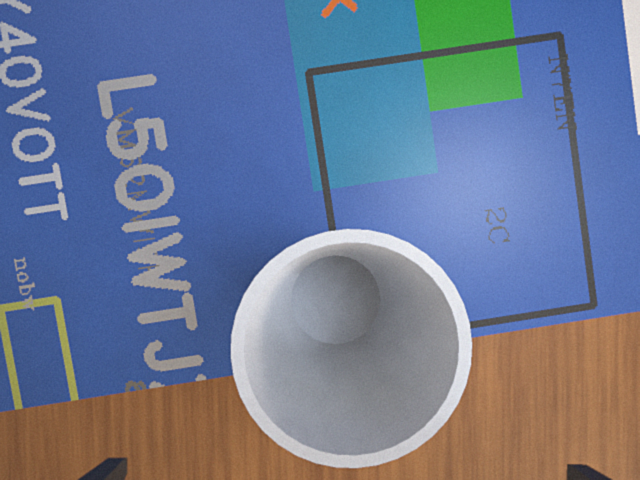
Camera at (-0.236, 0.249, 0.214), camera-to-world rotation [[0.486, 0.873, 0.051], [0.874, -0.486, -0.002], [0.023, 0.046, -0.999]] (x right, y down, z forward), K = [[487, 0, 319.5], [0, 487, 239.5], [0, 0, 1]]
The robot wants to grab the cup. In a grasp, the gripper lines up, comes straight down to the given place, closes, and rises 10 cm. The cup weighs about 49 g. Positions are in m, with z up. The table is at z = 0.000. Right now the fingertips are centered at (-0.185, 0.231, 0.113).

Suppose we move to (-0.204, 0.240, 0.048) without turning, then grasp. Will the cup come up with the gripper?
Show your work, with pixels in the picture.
Open fingertips: (194, 308) and (467, 314)
Their height above the table: 0.048 m
Way in: clear.
The fingers overlap it by 0.036 m from their tips.
Width at the pads: 0.064 m
Once gripped, the pads press on it head-on.
Weight: about 49 g
Center of mass: (341, 316), 0.005 m horizontally from the middle of where it's gripped
The pads can hold that.
Answer: Yes.
